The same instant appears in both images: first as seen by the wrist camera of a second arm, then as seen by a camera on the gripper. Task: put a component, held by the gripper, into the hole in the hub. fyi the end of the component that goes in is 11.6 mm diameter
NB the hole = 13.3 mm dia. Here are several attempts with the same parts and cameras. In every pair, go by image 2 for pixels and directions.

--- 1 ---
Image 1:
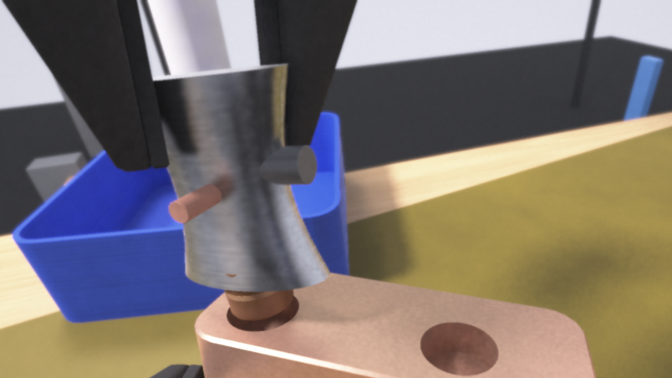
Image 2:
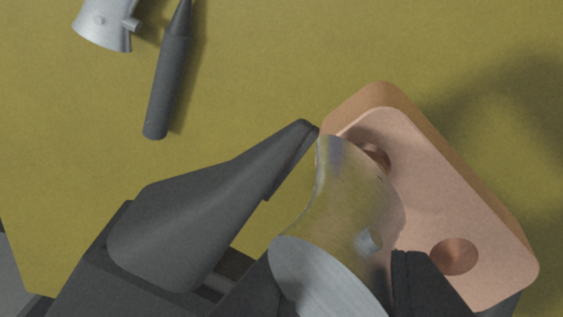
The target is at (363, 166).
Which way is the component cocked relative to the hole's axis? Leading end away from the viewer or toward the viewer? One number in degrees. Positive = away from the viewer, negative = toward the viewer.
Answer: 4
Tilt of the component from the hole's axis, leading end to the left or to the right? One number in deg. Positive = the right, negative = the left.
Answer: 6
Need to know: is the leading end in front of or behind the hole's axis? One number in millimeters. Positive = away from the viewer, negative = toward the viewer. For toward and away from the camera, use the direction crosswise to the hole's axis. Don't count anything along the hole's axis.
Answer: 0.0
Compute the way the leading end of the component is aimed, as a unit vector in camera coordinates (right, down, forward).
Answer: [0.12, -0.29, 0.95]

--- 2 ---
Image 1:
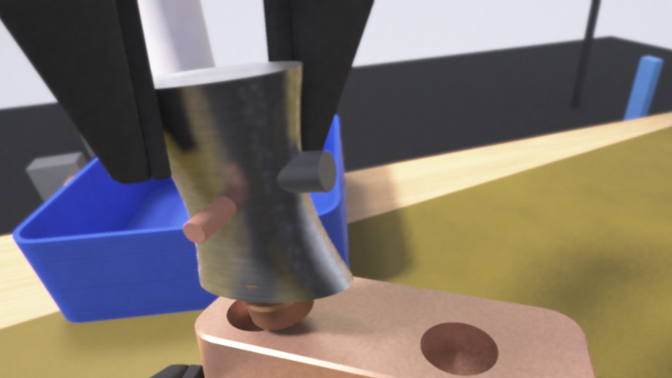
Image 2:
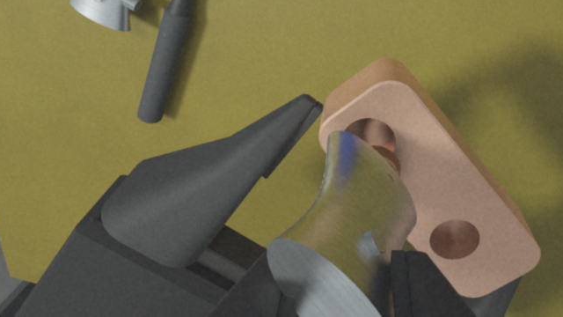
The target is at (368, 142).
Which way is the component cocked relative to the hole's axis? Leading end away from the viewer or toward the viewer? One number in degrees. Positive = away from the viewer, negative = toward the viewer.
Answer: 2
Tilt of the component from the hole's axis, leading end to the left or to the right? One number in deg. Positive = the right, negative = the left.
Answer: 11
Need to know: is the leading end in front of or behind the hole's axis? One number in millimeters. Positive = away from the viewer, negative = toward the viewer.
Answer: 5.1
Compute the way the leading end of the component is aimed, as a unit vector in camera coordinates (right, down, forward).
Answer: [0.20, -0.34, 0.92]

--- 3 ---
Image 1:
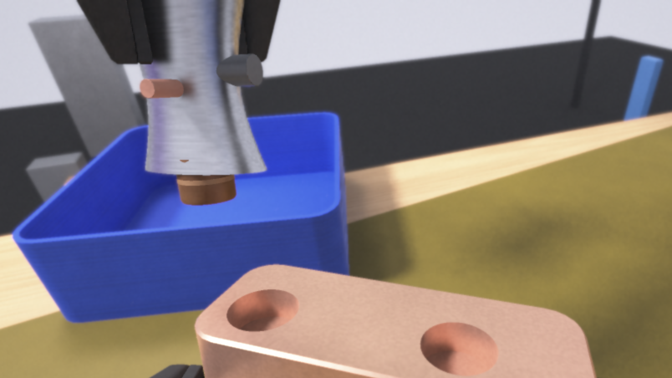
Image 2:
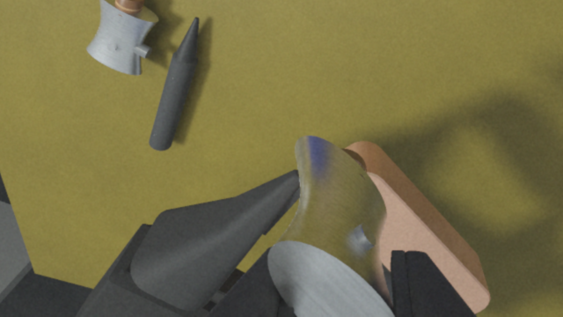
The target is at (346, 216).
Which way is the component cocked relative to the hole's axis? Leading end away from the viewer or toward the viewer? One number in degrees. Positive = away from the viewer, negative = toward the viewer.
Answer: 7
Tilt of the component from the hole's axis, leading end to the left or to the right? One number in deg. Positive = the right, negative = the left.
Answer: -1
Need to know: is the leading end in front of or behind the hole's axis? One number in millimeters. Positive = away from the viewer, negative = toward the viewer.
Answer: -27.3
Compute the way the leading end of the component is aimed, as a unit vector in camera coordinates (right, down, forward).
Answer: [-0.02, -0.30, 0.95]

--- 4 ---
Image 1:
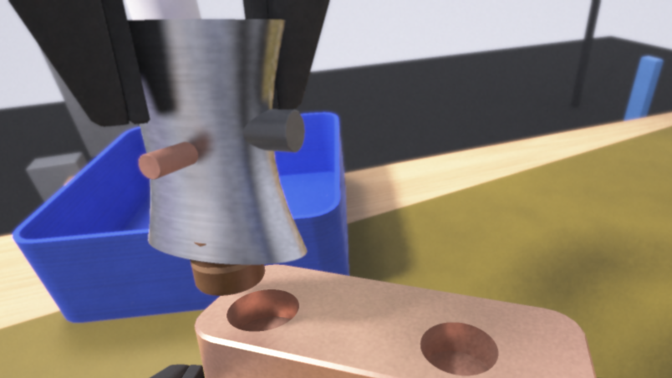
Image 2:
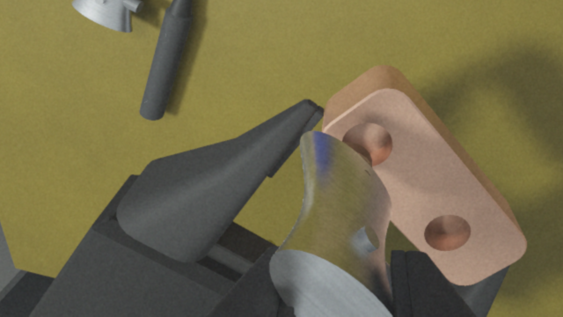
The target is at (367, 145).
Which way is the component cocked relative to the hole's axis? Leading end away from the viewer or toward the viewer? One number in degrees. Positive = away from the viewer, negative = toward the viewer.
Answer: 1
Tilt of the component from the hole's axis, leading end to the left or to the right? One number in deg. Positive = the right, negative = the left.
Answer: 1
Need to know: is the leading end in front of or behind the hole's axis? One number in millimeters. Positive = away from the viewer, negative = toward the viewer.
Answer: -0.7
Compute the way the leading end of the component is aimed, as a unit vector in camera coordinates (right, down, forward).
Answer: [0.01, -0.36, 0.93]

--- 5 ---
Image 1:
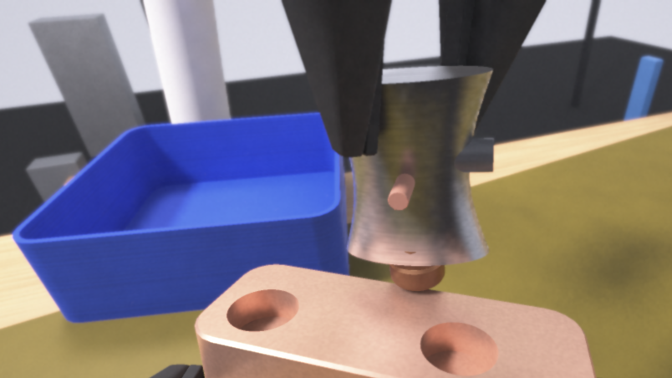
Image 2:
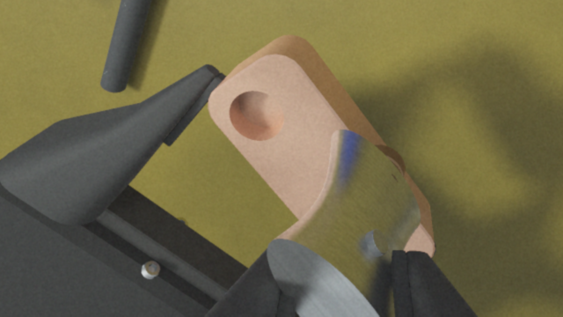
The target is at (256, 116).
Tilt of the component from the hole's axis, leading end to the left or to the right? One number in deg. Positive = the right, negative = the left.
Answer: 8
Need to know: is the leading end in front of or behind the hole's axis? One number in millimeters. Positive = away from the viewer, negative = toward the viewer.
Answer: 1.9
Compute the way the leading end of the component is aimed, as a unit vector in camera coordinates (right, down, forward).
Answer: [0.23, -0.34, 0.91]

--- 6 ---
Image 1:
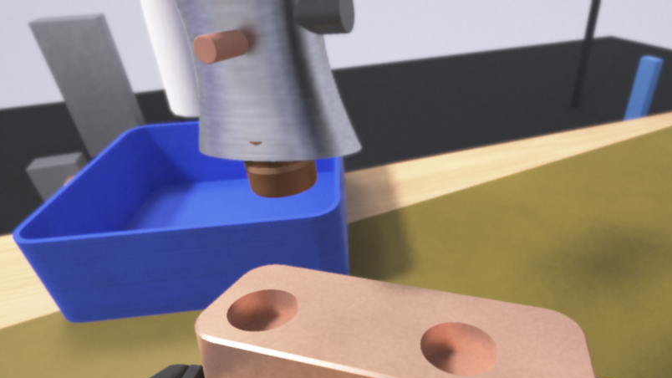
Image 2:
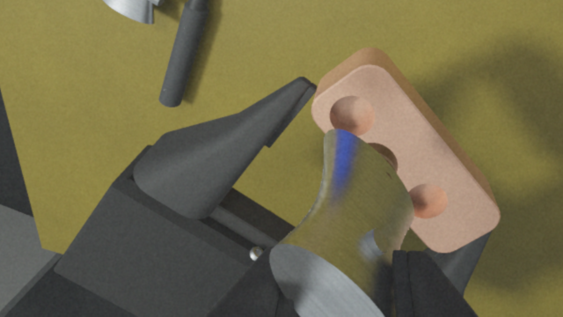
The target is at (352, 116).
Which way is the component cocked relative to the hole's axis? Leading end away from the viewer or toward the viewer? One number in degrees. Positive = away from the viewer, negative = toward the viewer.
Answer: -1
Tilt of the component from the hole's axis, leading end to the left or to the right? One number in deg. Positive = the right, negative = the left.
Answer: 7
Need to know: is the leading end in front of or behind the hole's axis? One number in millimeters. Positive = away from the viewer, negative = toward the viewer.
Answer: -0.4
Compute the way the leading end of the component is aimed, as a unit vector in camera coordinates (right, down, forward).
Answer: [0.17, -0.36, 0.92]
